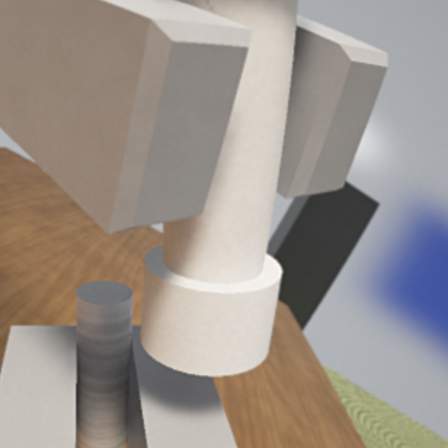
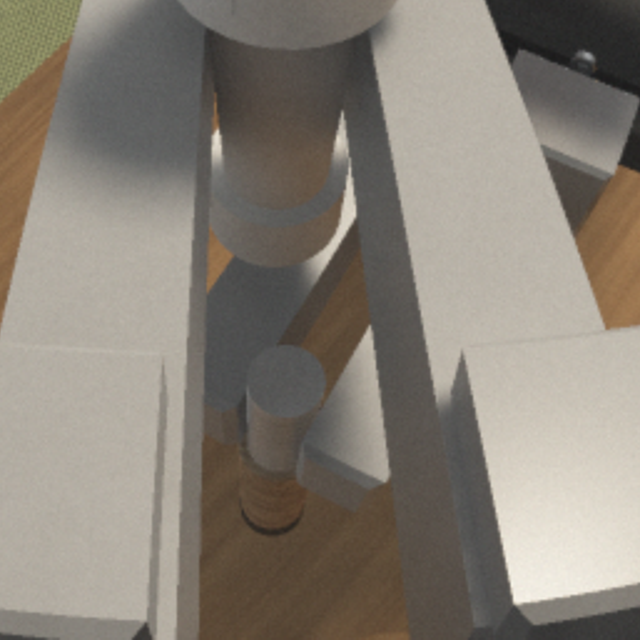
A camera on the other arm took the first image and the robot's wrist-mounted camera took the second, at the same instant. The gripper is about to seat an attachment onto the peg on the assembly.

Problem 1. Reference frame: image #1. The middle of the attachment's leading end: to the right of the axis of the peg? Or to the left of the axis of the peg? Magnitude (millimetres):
16.0 mm right
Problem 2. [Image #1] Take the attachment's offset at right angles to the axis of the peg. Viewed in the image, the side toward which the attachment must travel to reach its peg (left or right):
Left
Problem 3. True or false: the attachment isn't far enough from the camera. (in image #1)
True
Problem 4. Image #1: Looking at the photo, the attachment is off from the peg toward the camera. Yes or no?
Yes
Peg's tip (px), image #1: (104, 292)
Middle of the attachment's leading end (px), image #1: (204, 341)
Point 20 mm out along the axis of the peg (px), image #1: (105, 178)
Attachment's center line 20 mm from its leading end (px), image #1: (218, 203)
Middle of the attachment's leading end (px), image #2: (274, 208)
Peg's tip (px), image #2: (286, 380)
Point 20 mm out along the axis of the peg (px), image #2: (292, 324)
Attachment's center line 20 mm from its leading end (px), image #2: (278, 128)
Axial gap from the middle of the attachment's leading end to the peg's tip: 1.9 mm
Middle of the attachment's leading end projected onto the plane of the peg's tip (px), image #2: (274, 215)
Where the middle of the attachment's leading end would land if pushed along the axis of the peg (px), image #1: (203, 353)
